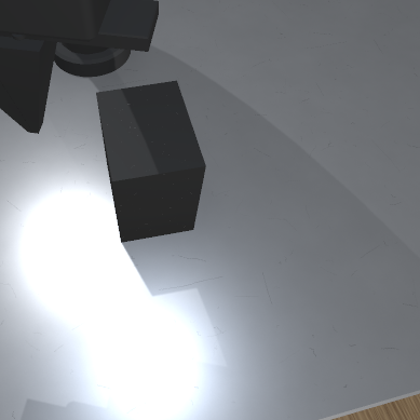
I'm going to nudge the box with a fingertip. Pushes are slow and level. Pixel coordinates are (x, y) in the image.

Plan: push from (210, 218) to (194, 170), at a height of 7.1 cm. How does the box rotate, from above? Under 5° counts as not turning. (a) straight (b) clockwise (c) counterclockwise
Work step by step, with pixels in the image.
In the image, it goes mostly up.
The center of mass is at (147, 165). Projected to the push's height, it's at (147, 143).
The push's line passes right of the center of mass.
Pushing up, right of the center of mass, turns it counterclockwise.
Answer: c
